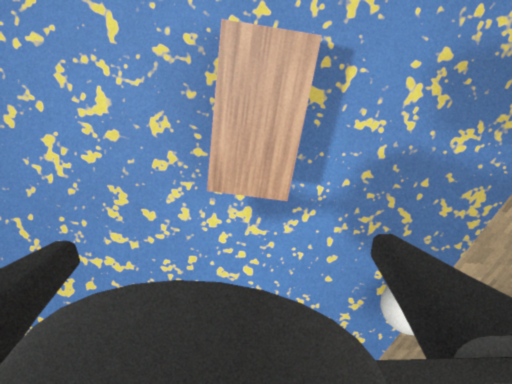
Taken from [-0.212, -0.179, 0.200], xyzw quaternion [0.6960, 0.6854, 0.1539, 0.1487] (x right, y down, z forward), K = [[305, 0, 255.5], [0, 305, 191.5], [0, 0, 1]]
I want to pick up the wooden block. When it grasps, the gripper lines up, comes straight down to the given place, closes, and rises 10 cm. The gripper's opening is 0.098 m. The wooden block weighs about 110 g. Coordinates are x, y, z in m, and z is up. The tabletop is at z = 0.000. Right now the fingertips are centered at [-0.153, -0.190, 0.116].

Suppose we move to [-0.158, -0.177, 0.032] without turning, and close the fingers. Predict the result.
It's held firmly, and lifts cleanly.
